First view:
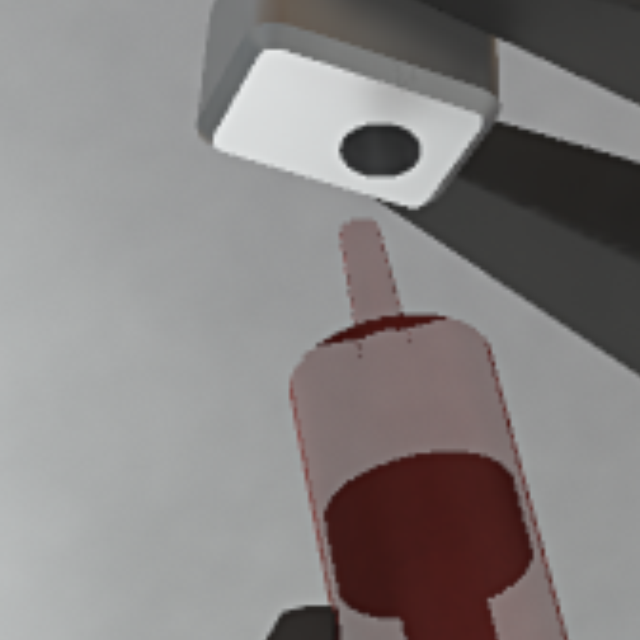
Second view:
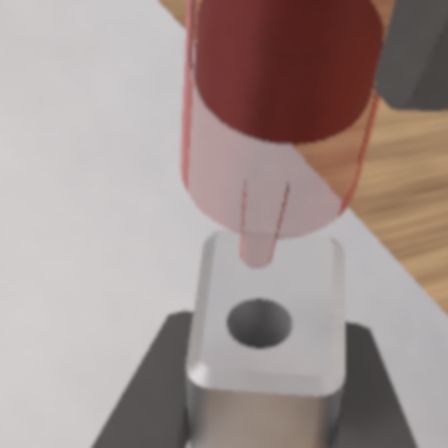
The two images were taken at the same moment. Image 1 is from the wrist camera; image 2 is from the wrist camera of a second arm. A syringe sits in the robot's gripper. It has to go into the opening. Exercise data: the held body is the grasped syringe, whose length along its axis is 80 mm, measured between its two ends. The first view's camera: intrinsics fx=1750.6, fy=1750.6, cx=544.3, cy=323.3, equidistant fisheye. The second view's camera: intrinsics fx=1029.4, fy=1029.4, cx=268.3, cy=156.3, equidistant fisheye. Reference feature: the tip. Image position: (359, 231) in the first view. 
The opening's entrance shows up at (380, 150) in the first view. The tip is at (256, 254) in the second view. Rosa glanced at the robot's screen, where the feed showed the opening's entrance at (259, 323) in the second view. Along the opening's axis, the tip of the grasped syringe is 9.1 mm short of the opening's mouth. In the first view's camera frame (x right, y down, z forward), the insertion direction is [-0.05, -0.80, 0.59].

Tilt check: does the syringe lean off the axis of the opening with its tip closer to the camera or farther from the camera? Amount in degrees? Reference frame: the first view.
1° closer
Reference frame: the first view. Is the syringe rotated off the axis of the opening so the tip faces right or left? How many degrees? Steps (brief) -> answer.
Tip at (359, 231)
30 mm back along its center line: (428, 540)
If it were straight, that would be at (353, 542)
The difference has a component of 75.3 px right
At about 13.38 px/mm, that's 75.3 / 13.38 = 5.6 mm
Its back end leans asin(5.6 / 30) = 11° that way, so its tip points left
Final answer: 11° left
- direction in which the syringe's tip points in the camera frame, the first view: [-0.23, -0.80, 0.55]
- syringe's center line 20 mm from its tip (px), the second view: (275, 129)
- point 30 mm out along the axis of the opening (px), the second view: (272, 102)
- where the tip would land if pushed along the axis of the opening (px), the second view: (253, 312)
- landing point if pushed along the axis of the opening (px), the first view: (361, 151)
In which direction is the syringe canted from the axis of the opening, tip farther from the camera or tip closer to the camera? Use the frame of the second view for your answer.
farther
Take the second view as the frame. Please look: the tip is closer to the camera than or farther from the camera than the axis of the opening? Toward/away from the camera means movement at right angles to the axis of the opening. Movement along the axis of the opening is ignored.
farther
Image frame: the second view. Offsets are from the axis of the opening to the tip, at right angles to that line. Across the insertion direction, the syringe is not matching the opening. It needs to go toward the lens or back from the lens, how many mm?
Toward the lens, 1.5 mm.
